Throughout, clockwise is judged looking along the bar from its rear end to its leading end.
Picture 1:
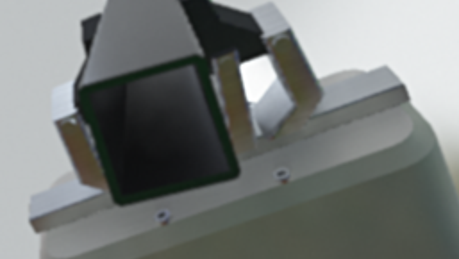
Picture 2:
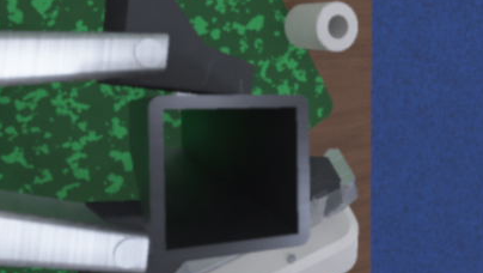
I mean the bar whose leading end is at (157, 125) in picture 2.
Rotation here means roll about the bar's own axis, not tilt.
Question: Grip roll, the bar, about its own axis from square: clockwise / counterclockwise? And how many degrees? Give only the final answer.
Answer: Counterclockwise, 6°
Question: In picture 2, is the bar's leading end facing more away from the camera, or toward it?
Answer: Away
